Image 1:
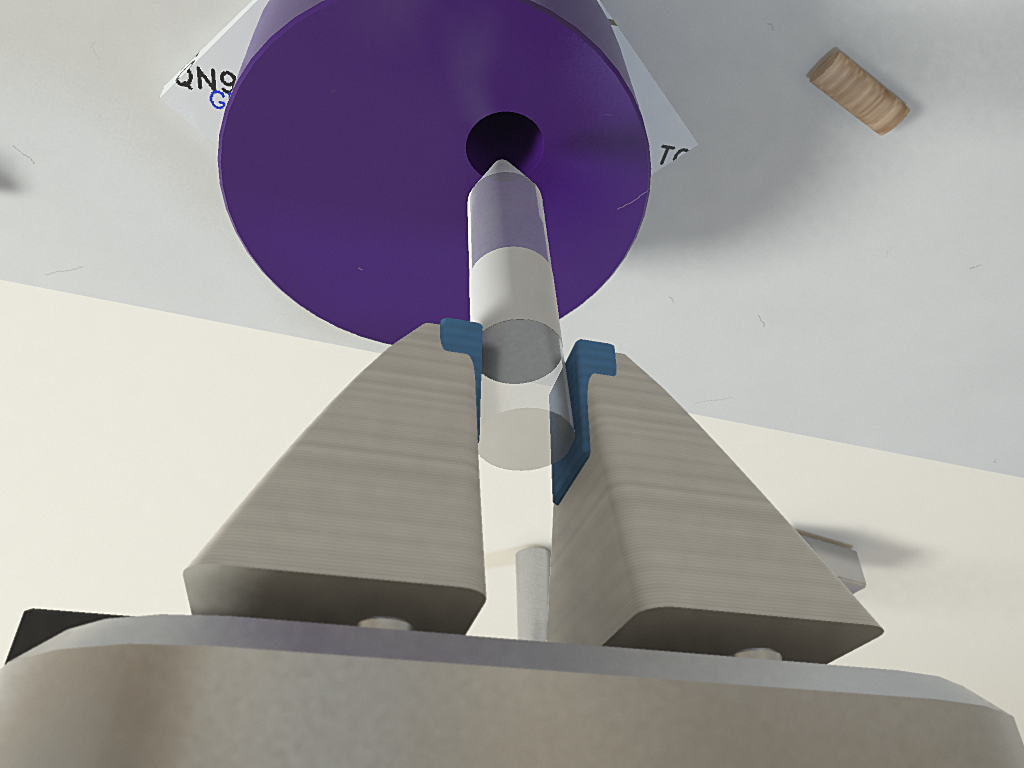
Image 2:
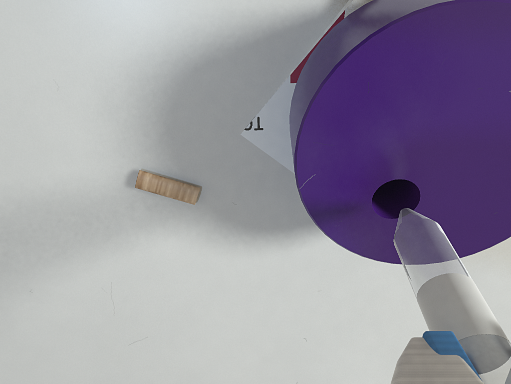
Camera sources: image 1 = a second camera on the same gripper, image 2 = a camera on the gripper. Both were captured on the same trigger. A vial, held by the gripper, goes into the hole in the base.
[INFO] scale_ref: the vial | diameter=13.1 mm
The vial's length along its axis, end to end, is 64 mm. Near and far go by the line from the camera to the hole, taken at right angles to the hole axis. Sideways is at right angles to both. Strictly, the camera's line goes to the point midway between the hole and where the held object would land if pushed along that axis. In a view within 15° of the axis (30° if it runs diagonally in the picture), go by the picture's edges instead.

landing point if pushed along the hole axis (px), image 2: (398, 199)
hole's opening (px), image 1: (505, 147)
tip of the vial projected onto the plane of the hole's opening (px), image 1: (500, 147)
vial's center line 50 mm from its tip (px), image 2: (480, 364)
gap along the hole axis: 6.9 mm
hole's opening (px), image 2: (395, 199)
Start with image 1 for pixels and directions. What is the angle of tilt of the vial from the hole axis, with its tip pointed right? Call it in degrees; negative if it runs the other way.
0
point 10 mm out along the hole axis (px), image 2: (405, 218)
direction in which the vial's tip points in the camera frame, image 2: [0.03, -0.54, 0.84]
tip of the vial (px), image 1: (501, 167)
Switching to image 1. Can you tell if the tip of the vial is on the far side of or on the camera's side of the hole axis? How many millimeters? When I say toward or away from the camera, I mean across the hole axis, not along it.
camera's side, 0.2 mm
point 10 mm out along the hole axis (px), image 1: (507, 177)
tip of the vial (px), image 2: (405, 212)
